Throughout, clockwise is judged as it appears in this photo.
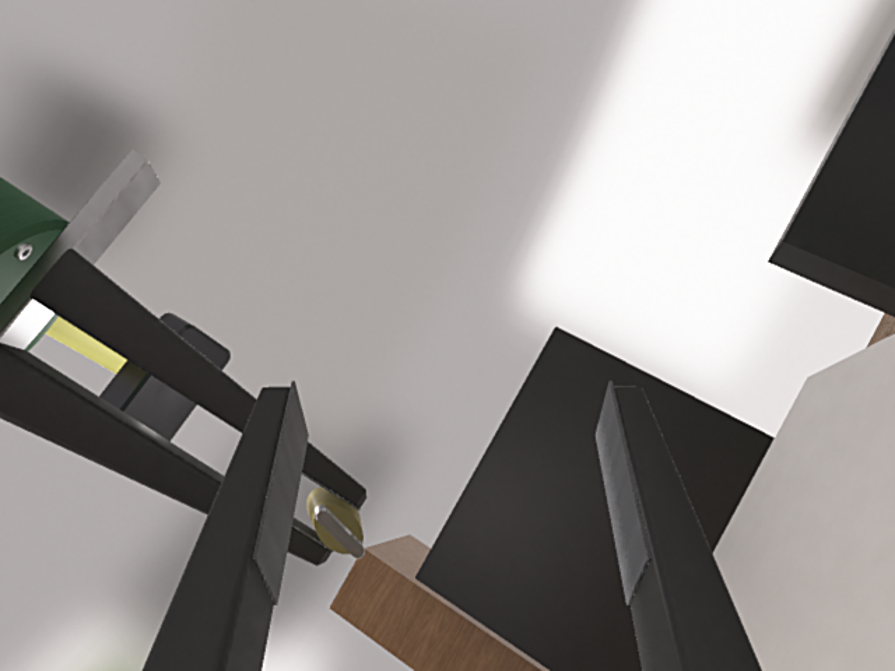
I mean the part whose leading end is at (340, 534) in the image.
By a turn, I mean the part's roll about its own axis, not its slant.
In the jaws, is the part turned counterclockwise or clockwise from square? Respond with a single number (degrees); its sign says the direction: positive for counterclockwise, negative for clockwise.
-12
